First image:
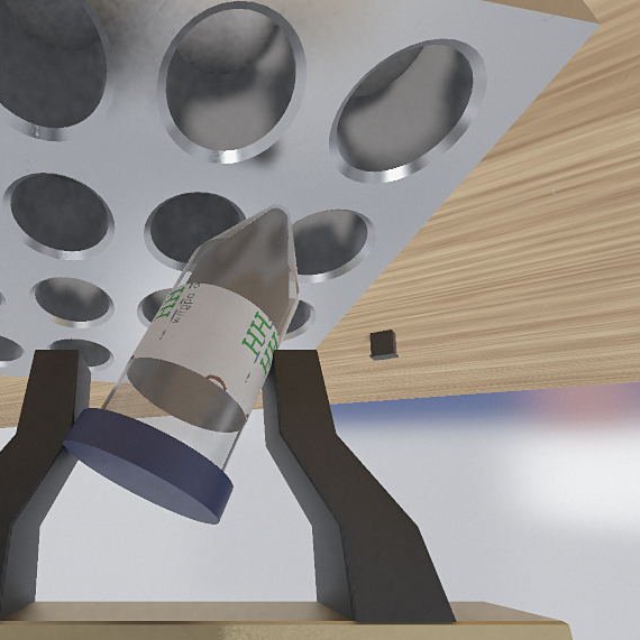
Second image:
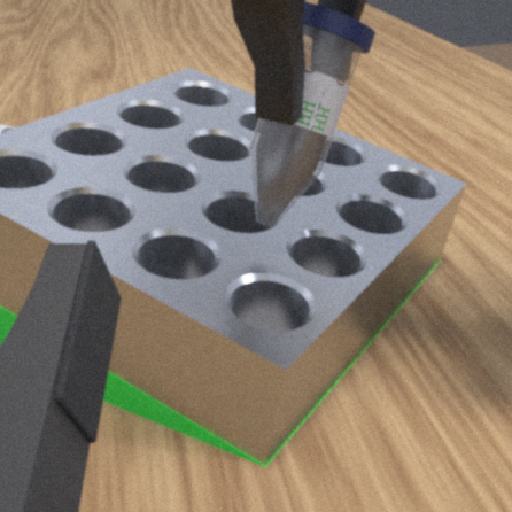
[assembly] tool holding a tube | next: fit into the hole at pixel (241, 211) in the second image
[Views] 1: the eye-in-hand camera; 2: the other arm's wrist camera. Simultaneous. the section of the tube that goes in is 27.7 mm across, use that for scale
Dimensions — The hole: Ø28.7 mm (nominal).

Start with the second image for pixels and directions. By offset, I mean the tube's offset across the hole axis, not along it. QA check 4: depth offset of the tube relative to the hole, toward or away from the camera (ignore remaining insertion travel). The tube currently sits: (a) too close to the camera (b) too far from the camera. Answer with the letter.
a

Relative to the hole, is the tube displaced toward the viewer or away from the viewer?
Toward the viewer

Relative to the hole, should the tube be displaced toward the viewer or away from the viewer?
Away from the viewer

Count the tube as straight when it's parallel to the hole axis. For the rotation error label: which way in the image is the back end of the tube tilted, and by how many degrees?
Right, 9°

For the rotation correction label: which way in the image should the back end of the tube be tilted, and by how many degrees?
Left, 9°

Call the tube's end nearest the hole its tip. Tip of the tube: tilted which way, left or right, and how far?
9° to the left

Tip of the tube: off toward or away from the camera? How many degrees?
Toward, 24°

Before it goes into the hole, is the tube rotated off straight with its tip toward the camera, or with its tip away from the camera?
It's rotated with its tip toward the camera.

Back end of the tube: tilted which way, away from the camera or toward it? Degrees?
Away from the camera, 24°

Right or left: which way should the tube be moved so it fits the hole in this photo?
left

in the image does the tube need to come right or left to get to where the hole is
left

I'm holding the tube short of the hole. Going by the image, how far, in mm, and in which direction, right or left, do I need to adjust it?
10.0 mm, left
